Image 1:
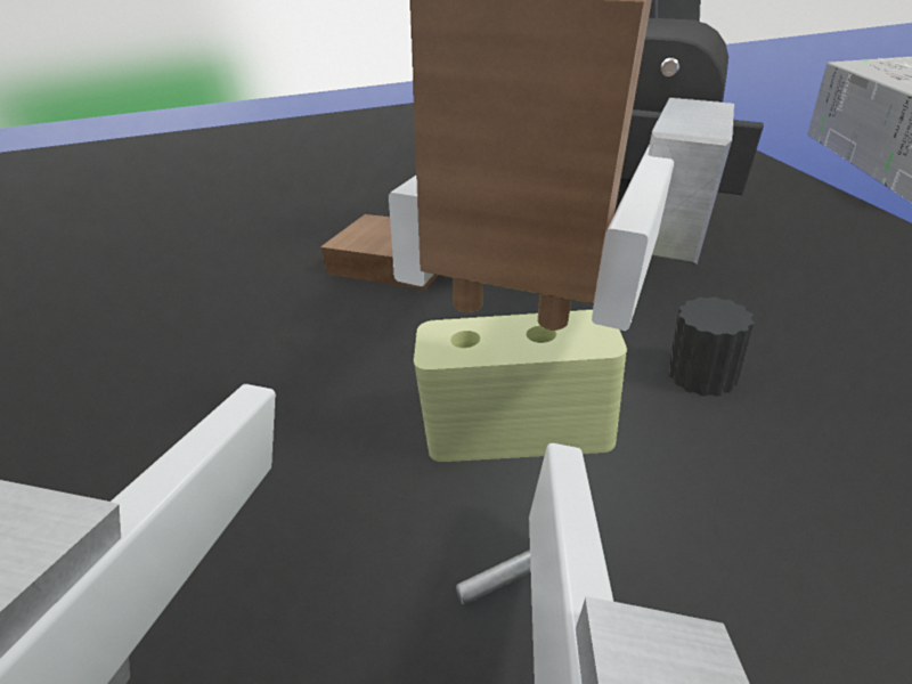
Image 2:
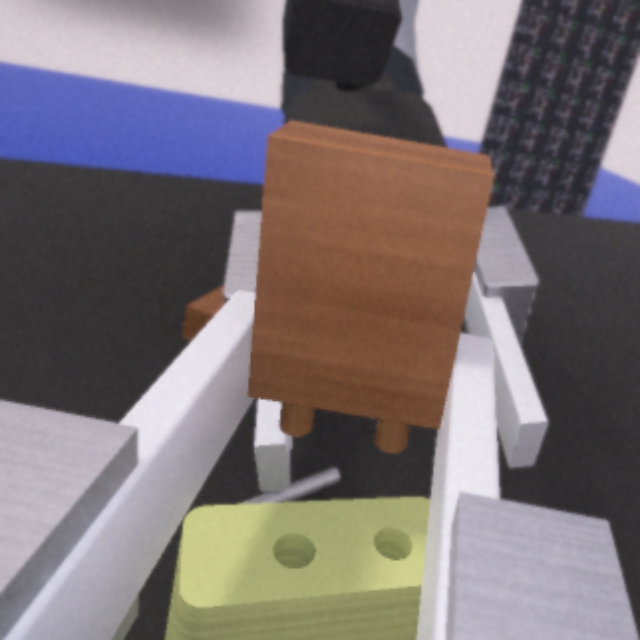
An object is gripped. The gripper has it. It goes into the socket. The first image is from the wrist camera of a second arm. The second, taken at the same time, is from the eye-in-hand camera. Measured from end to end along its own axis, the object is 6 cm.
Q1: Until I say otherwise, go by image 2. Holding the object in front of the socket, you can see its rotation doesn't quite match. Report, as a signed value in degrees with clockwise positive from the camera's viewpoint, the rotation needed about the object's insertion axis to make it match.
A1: -21 degrees
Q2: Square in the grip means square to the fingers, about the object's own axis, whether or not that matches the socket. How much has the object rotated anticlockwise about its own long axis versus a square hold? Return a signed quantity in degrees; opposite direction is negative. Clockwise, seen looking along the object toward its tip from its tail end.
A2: +2
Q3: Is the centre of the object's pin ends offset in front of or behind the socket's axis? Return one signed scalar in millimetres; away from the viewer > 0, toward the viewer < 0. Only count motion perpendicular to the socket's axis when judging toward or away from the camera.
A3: +11.9
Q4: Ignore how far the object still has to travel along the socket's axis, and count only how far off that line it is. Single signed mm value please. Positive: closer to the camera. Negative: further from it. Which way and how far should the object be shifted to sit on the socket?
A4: 11.9
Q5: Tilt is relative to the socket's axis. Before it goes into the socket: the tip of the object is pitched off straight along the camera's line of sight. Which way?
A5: Away from the lens
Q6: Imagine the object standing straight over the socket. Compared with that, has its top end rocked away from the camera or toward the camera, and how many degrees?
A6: Toward the camera, 2 degrees.
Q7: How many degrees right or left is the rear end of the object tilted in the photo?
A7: 5° left.
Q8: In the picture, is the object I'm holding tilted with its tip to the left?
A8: No
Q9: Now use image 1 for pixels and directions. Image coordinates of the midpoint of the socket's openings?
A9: [503, 336]
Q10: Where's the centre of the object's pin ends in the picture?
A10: [509, 314]
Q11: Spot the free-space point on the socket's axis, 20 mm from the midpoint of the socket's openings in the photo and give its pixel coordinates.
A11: [500, 266]
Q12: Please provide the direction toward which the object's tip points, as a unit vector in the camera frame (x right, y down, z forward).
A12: [-0.01, 0.82, 0.58]
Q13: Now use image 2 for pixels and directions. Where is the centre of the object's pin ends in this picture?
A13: [343, 435]
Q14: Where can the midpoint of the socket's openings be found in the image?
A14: [345, 546]
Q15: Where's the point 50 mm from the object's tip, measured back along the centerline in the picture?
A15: [377, 200]
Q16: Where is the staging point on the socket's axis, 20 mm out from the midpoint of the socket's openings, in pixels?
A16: [368, 462]
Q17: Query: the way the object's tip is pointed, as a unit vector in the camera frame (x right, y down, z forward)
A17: [-0.17, 0.92, 0.35]
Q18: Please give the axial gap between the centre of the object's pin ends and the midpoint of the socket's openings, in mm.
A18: 14.9 mm
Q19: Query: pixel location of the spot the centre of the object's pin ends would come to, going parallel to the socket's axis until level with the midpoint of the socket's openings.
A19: [328, 494]
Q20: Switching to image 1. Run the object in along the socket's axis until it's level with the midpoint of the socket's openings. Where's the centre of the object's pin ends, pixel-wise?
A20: [511, 368]
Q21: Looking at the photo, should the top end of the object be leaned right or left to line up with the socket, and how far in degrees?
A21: Left, 5°
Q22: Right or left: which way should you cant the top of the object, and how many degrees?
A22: Left, 5 degrees
